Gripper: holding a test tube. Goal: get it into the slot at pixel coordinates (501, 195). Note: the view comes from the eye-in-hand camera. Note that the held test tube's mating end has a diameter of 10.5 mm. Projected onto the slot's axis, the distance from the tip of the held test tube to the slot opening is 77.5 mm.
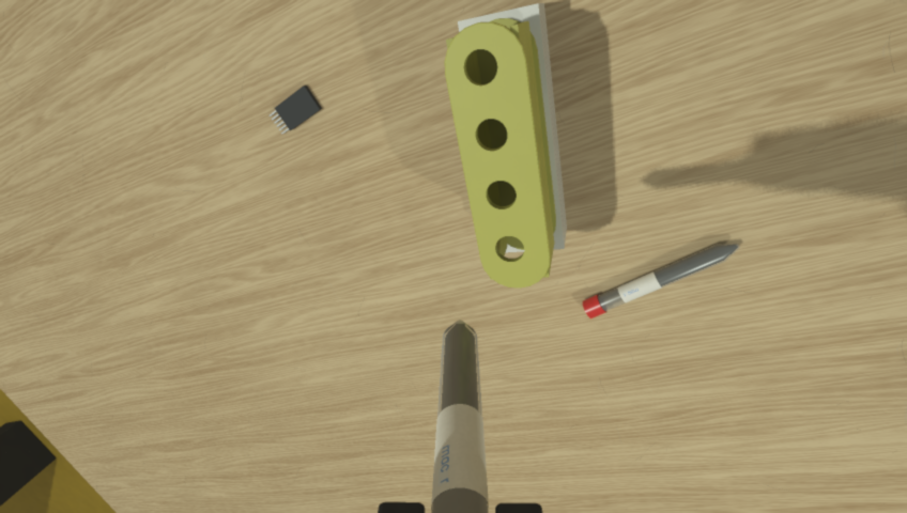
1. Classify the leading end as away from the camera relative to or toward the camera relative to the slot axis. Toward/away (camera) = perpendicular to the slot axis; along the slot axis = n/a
Away

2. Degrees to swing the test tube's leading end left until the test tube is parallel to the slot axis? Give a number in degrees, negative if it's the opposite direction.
-11

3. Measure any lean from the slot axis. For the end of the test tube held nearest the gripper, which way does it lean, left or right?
right

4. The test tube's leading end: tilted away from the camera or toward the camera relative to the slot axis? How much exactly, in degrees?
Away, 11 degrees

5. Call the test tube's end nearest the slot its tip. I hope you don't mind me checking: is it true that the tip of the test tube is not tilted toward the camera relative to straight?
Yes

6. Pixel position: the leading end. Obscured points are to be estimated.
(459, 323)

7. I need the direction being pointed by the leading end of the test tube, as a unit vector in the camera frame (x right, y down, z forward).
[0.01, -0.36, 0.93]

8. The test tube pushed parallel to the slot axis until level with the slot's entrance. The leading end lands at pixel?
(500, 224)
